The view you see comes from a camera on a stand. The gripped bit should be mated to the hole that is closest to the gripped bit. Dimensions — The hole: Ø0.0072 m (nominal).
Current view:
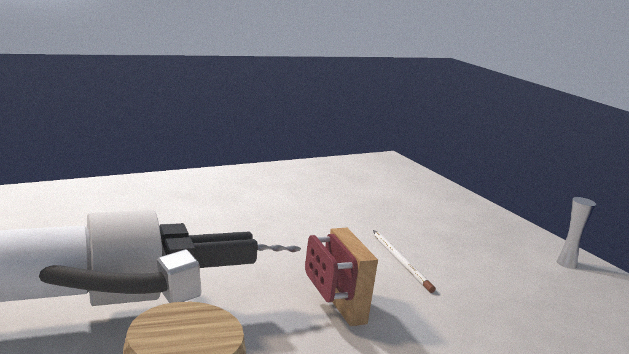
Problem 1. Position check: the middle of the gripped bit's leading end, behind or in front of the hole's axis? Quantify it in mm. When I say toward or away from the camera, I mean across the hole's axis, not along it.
Hard to tell from this view: somewhere between 5.0 mm in front and 6.0 mm behind. I'd look again from closer, or from another side.
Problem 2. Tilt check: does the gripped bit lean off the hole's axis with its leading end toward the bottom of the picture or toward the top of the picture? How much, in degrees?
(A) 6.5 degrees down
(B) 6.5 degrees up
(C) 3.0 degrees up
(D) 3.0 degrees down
A
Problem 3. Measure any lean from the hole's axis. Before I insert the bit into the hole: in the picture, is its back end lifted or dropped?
Lifted
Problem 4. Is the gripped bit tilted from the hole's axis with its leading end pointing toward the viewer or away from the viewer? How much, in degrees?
away, 4.0 degrees
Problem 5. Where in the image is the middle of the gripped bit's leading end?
[299, 249]
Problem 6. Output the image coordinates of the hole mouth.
[312, 252]
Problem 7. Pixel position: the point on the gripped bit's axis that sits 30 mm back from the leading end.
[267, 247]
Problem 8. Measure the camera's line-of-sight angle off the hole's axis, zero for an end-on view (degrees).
68.2 degrees
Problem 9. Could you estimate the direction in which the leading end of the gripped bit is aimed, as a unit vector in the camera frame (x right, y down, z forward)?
[0.90, 0.09, 0.43]
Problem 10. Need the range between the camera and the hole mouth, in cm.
56.0 cm
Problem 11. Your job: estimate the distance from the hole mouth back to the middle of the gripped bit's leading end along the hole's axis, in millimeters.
11.0 mm
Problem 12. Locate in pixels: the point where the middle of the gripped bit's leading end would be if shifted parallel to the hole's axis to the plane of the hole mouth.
[311, 248]
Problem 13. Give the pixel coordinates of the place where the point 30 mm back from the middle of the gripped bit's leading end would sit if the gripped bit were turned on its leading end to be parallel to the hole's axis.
[266, 251]
